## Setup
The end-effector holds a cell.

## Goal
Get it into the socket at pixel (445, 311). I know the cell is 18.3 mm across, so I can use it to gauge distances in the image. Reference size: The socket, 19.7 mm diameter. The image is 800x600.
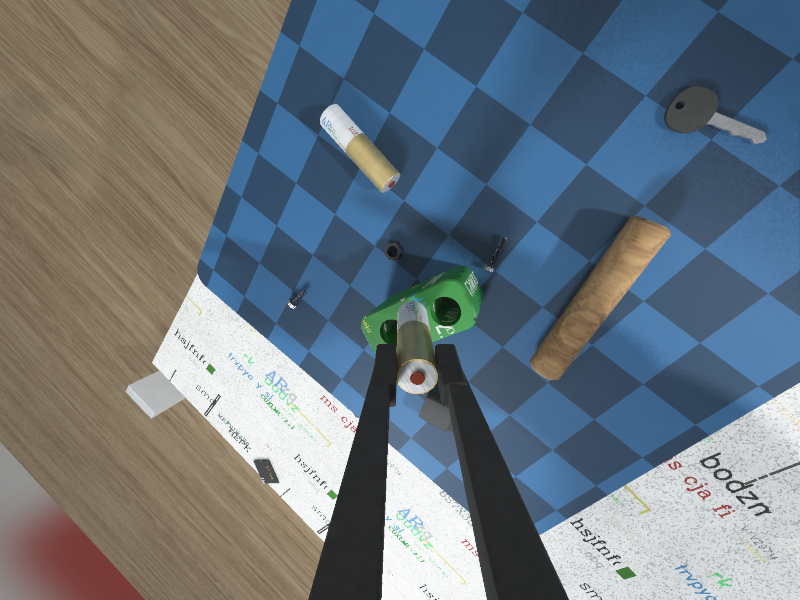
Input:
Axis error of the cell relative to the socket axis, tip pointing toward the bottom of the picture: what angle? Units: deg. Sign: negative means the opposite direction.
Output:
-5

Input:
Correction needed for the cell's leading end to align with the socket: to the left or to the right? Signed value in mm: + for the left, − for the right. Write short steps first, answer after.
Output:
Tip at [412, 314], socket at [445, 311]
Gap along the axis ≈ 9.9 mm
Pushed straight in, it lands at [416, 309]
Its miss has a component of 28.8 px to the left
Scale that way ≈ 1.54 px/mm
Offset = 28.8 / 1.54 = 18.7 mm
Answer: -18.7

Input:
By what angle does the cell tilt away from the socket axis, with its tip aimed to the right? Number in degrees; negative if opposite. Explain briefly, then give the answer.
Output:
Tip at [412, 314]
50 mm back along its center line: [415, 358]
If it were straight, that would be at [381, 347]
The difference has a component of 32.7 px to the right
At about 2.0 px/mm, that's 32.7 / 2.0 = 16.4 mm
Its back end leans asin(16.4 / 50) = 19° that way, so its tip points to the left
Answer: -19
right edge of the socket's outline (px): [461, 313]
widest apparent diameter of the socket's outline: 32 px
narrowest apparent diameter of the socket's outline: 29 px
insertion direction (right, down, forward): [0.33, -0.28, 0.90]
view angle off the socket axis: 22°
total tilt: 20°
